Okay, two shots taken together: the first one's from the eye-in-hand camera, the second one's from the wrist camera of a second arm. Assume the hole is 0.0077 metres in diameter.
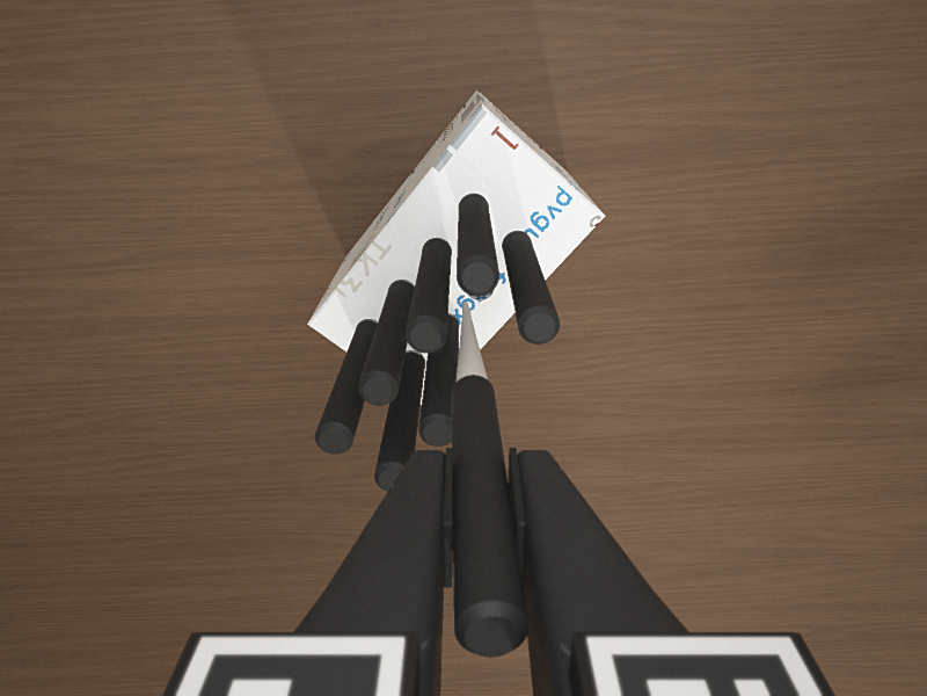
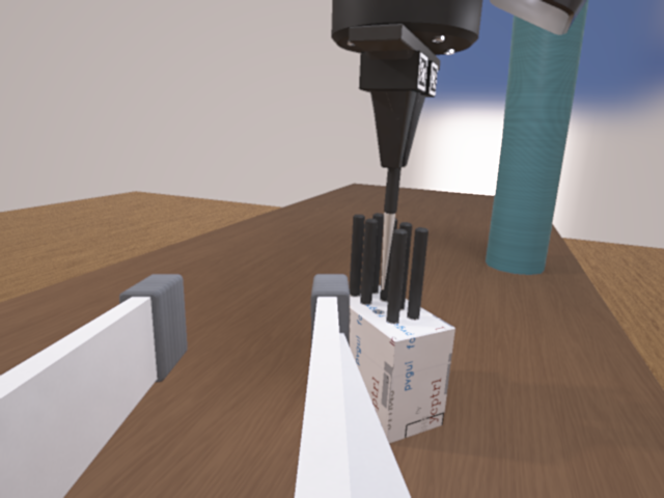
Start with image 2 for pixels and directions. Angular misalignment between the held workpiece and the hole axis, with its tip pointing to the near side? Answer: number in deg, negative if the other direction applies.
-2
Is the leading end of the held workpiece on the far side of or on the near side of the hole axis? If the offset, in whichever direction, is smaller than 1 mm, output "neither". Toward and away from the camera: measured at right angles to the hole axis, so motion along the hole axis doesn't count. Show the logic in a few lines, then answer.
Image 2: tip at (382, 289), hole at (378, 311)
Image 1: tip at (465, 303), hole at (479, 286)
Let g be the gap along the axis, d the offset away from image 2's camera, and s the offset to the right in image 2
s ≈ 1.3 mm
In image 2 it looks 13.4 mm out along the axis: 0.92 g + 0.39 d = 13.4
In image 1 it looks -3.7 mm across the axis (right is positive): -0.98 d - 0.19 s = -3.7
Solving: g = 13.1 mm, d = 3.5 mm
Answer: Far side
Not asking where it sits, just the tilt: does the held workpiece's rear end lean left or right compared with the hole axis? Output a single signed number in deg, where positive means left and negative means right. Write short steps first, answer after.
Tip at (382, 289)
50 mm back along its center line: (390, 206)
If it were straight, that would be at (389, 205)
The difference has a component of 1.7 px right
At about 1.8 px/mm, that's 1.7 / 1.8 = 0.9 mm
Its rear end leans asin(0.9 / 50) = 1° that way, so its tip points left
Answer: -1
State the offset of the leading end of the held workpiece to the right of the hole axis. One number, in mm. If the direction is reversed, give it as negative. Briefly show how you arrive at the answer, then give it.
Tip at (382, 289), hole at (378, 311)
Gap along the axis ≈ 13.1 mm
Pushed straight in, it lands at (380, 309)
Its miss has a component of 2.2 px right
Scale that way ≈ 1.69 px/mm
Offset = 2.2 / 1.69 = 1.3 mm
Answer: 1.3
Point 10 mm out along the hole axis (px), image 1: (480, 300)
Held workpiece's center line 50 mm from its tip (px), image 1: (473, 402)
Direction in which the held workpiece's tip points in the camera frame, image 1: [-0.02, -0.40, 0.92]
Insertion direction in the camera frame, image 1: [0.00, -0.42, 0.91]
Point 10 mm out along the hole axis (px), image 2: (379, 296)
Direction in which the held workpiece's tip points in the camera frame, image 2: [-0.06, 0.95, 0.30]
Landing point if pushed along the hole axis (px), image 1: (465, 285)
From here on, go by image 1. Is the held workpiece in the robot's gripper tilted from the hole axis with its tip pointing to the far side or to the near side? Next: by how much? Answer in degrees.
Far side, 1°
